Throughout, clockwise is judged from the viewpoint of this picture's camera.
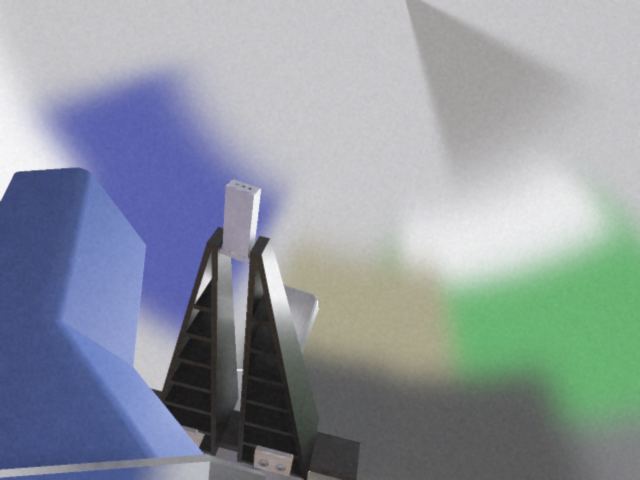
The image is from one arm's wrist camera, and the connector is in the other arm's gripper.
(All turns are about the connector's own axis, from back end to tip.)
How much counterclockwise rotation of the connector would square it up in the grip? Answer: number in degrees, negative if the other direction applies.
6.8
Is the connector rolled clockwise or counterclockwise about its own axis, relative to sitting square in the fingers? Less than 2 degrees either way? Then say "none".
Clockwise
